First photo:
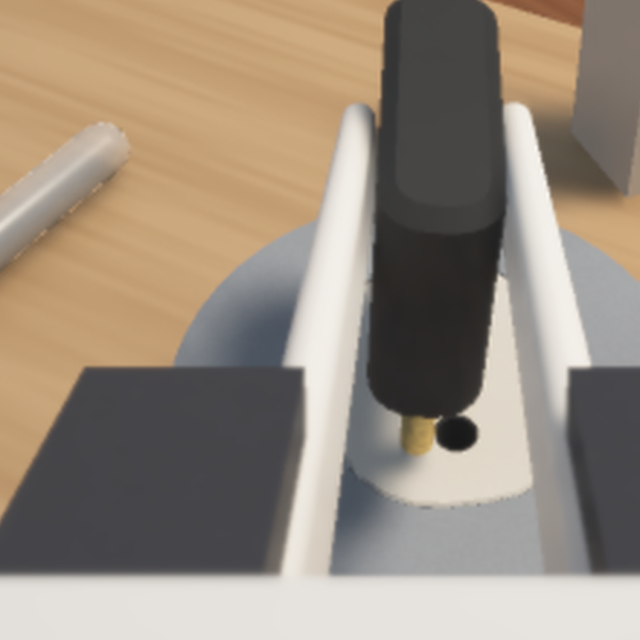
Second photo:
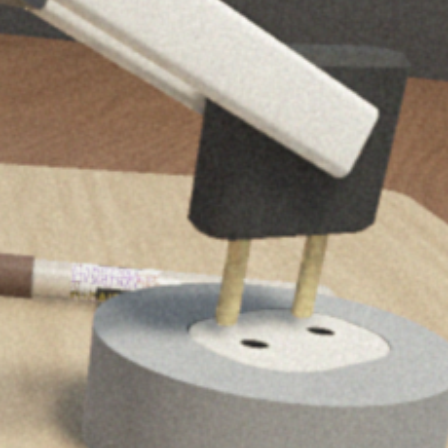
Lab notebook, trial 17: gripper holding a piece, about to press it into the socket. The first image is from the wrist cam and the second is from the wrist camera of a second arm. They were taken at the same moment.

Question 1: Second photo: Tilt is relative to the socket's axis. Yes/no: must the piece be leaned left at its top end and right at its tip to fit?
yes

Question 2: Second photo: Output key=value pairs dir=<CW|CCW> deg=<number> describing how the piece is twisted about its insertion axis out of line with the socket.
dir=CW deg=8

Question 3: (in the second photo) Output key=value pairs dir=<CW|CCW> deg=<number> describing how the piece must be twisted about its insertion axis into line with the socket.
dir=CCW deg=8

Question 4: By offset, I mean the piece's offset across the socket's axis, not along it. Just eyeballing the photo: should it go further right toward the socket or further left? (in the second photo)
It should go further right.

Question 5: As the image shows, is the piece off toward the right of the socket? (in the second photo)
No

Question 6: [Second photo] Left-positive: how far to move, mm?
-5 mm

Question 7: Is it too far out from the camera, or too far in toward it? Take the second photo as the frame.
Too far out from the camera, 1 mm.

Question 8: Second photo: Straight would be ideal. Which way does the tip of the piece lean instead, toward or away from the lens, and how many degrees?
Away from the lens, 2°

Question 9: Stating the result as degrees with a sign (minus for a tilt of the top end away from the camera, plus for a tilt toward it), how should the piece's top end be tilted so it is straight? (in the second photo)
-2°

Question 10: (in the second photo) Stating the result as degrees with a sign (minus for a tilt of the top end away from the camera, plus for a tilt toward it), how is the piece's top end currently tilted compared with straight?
+2°
